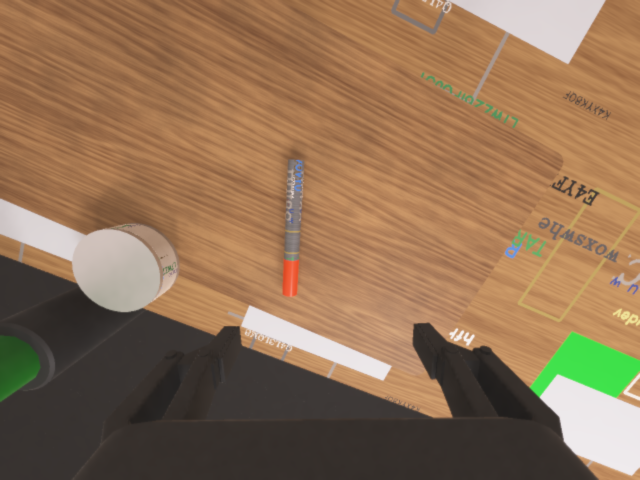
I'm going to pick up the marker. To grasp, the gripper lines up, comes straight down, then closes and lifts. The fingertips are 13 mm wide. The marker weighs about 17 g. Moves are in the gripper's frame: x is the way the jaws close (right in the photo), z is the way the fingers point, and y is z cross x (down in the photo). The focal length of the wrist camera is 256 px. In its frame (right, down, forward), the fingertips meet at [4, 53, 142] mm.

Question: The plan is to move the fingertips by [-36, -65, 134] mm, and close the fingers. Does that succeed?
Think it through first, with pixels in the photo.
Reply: Open fingertips: [240, 200] and [335, 197]
Their height above the table: 8 mm
Way in: clear.
The fingers overlap it by 8 mm from their tips.
Width at the pads: 15 mm
Once gripped, the pads press on it about 5° from head-on.
Weight: about 17 g
Center of mass: [292, 231], 33 mm horizontally from the middle of where it's gripped
The pads can hold that.
Answer: Yes

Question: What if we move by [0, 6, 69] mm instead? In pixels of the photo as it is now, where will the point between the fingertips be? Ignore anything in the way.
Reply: [325, 291]

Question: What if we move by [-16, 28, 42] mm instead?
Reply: [304, 335]

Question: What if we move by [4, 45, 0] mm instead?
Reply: [334, 402]

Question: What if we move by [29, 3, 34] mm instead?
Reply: [367, 308]

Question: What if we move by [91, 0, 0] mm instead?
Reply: [492, 332]

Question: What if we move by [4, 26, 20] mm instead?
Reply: [333, 353]

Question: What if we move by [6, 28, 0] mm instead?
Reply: [337, 377]
